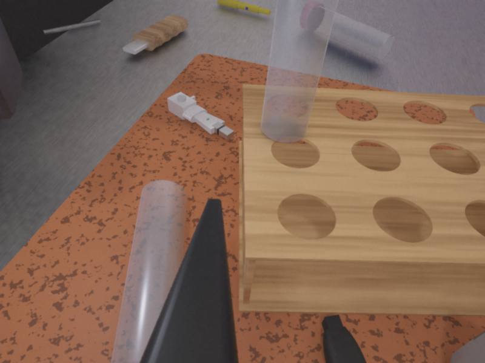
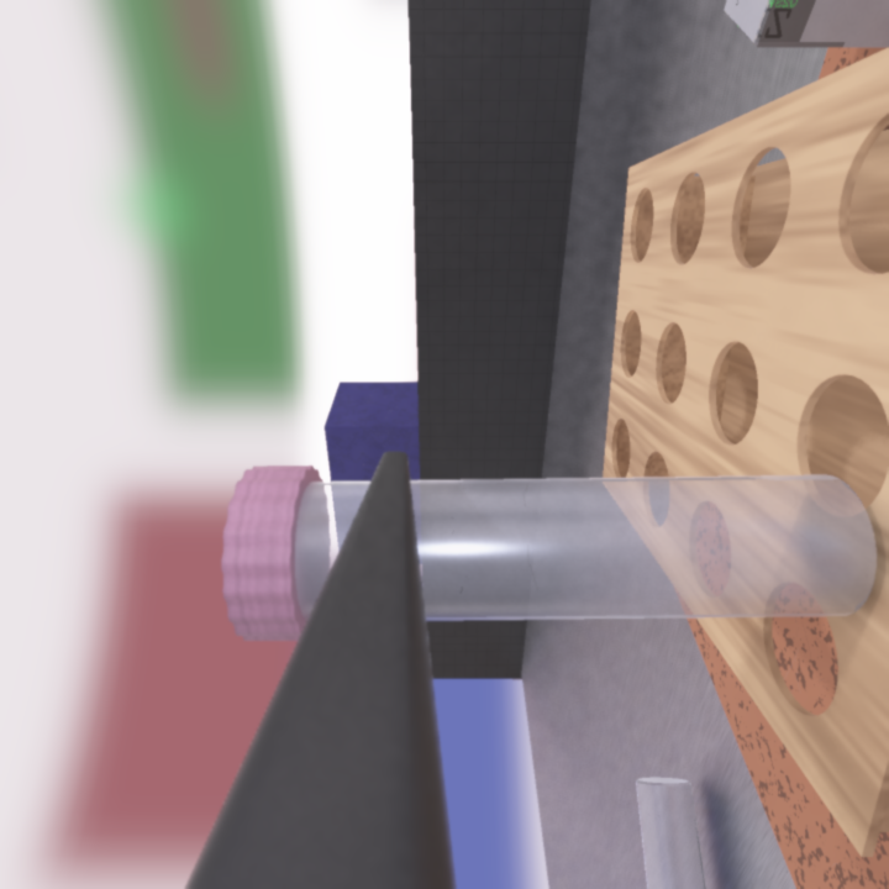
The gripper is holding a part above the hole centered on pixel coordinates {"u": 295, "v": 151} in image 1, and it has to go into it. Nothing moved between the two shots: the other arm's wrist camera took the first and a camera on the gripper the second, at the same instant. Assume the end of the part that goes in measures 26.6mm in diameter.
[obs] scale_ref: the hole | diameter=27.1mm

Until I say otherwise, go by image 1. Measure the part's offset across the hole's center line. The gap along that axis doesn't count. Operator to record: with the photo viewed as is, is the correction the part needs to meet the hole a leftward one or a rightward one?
Rightward

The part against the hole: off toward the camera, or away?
away
